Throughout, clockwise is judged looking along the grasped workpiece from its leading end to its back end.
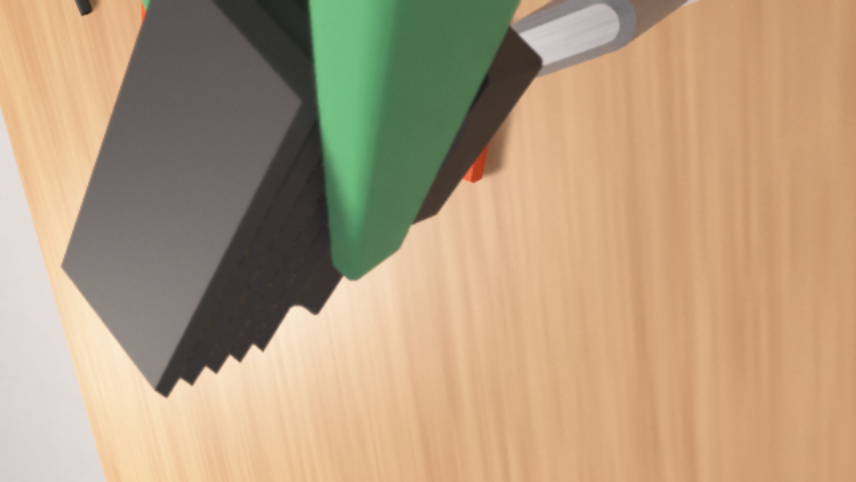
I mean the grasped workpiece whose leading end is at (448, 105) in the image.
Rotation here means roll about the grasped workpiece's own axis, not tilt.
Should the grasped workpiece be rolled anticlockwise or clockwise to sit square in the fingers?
clockwise
